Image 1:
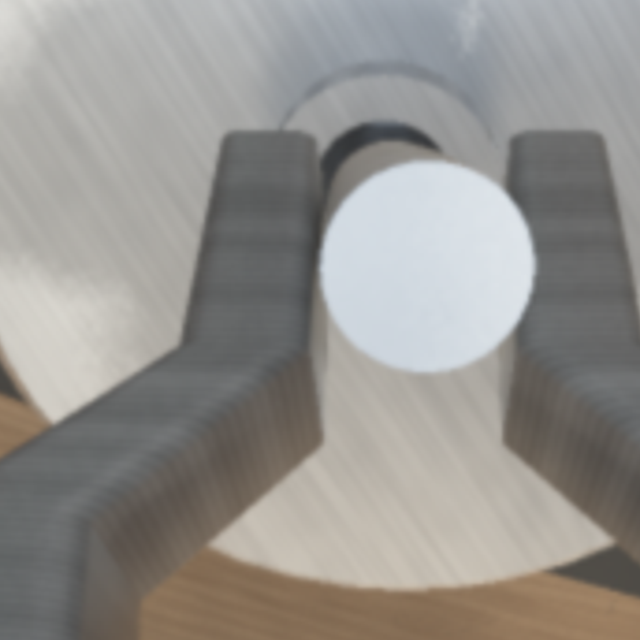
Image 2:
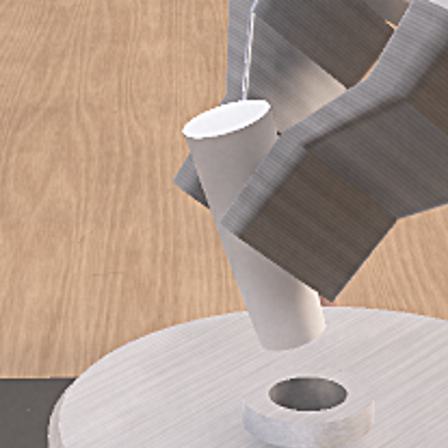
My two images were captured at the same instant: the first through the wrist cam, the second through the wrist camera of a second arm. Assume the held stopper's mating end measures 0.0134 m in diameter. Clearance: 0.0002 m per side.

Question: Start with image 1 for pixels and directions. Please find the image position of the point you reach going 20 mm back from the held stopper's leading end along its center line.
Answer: x=407, y=232

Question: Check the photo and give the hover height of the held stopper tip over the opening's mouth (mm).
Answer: 11.2 mm

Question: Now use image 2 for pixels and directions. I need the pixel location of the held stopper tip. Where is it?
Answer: x=292, y=333

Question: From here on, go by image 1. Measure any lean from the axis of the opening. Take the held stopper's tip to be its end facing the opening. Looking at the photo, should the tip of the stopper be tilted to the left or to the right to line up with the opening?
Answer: To the right.

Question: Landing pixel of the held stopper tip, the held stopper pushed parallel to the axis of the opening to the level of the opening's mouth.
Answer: x=393, y=162

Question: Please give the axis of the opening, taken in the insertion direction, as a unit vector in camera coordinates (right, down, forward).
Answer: [0.00, -0.28, 0.96]

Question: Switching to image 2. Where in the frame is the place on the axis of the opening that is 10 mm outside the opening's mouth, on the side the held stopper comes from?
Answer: x=308, y=340

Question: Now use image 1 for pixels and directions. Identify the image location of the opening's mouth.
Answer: x=383, y=186

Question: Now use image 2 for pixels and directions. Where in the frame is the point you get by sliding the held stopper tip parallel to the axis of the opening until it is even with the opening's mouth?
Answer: x=292, y=394

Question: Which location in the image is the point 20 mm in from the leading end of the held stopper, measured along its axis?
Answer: x=259, y=225

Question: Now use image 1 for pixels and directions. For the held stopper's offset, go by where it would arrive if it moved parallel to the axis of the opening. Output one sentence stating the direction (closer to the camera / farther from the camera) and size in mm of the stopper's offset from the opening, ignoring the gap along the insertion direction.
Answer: The stopper is 2.6 mm closer to the camera.

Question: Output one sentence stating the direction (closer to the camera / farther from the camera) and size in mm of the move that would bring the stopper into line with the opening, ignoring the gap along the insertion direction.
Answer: Move it 2.6 mm farther from the camera.

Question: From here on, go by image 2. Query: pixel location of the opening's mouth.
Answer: x=308, y=393

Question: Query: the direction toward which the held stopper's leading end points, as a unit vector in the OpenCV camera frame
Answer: [0.26, 0.79, 0.55]

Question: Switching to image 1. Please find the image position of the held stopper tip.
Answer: x=391, y=204

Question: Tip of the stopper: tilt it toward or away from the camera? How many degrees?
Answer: Toward, 16°

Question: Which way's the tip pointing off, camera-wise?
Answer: Away from the camera.

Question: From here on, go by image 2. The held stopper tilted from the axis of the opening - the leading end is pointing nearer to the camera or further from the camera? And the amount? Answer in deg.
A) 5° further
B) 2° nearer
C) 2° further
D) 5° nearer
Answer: C

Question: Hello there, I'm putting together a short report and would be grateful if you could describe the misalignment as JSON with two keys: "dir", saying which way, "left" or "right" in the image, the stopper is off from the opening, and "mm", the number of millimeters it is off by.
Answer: {"dir": "left", "mm": 2.7}

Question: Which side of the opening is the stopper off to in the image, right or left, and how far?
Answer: Left, 2.7 mm
